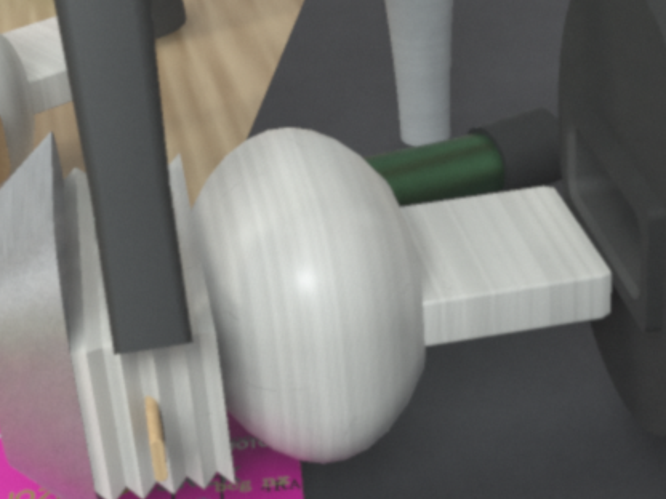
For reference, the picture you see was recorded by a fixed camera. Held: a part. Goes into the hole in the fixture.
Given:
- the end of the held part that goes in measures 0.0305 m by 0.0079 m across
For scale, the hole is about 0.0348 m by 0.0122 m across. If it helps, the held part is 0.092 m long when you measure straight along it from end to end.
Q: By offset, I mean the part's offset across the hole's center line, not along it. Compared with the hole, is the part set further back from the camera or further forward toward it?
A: Further back
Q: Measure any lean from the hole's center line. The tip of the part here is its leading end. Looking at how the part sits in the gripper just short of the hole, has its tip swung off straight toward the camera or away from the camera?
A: Its tip has swung 2° away from the camera.
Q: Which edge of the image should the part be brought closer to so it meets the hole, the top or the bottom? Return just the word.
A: top
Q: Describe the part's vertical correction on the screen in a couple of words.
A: Move it up
